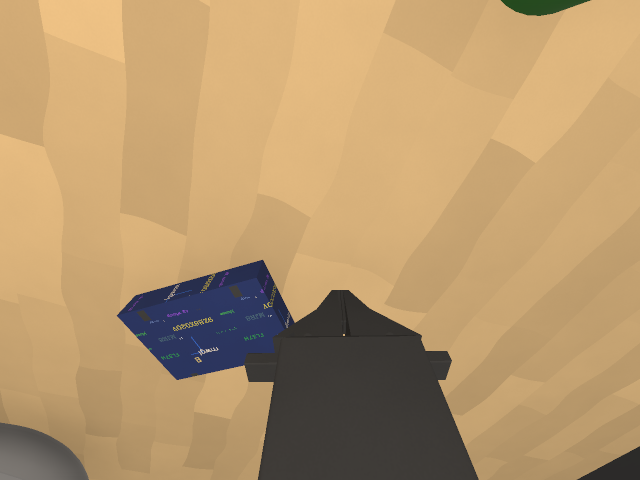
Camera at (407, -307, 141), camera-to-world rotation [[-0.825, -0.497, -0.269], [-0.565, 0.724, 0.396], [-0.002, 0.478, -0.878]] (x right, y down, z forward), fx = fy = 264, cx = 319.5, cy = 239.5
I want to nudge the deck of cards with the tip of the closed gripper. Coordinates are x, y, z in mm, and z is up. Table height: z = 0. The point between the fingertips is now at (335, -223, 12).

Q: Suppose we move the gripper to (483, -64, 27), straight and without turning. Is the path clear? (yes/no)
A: no
